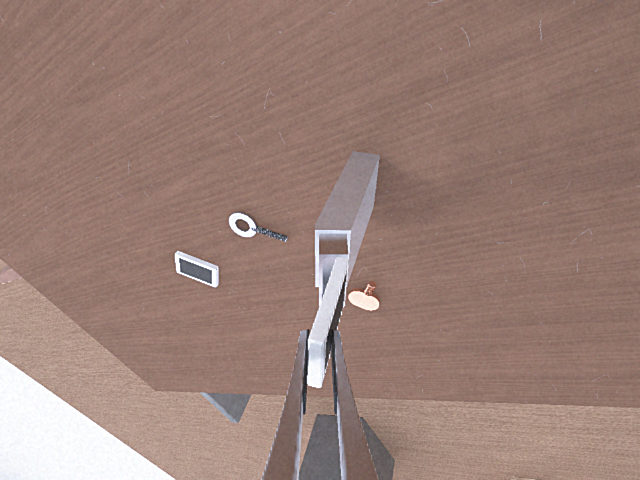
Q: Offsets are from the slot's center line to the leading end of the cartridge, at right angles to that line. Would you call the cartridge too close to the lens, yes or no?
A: Yes

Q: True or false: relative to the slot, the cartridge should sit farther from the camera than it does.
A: True

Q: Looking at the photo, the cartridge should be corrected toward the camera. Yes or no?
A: No

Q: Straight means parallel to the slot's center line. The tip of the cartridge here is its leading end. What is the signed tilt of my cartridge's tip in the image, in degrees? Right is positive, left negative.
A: 14°

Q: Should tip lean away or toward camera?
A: toward

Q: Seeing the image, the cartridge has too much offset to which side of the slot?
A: The right

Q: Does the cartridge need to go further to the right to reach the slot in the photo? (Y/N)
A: N

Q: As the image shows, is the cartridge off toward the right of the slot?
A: Yes
